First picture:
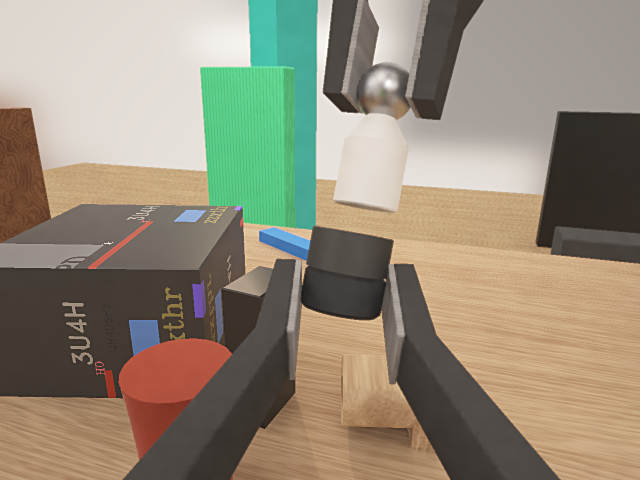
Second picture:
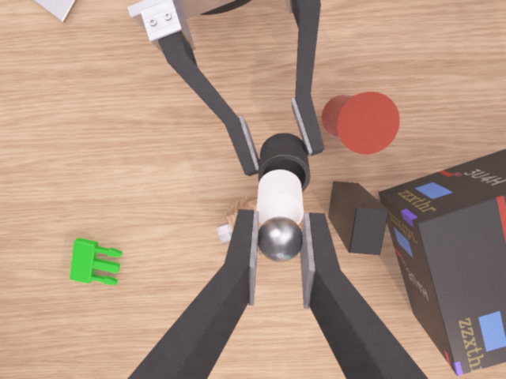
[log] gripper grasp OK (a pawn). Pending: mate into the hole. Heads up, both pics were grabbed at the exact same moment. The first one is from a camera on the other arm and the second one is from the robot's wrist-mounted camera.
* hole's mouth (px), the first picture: (353, 232)
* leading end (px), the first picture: (364, 207)
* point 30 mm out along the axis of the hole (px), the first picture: (371, 133)
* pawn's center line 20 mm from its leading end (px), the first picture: (376, 141)
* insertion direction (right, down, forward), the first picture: [-0.18, 0.98, 0.02]
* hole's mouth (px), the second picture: (284, 177)
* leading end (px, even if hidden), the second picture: (279, 187)
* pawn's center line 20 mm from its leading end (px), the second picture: (279, 214)
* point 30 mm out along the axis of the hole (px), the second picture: (285, 218)
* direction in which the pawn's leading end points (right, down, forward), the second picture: [0.06, -0.57, 0.82]
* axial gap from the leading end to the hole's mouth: 8 mm
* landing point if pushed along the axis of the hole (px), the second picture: (279, 177)
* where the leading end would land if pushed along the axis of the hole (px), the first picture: (360, 233)
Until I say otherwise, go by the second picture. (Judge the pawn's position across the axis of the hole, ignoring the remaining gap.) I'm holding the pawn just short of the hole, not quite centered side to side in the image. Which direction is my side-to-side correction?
Rightward.
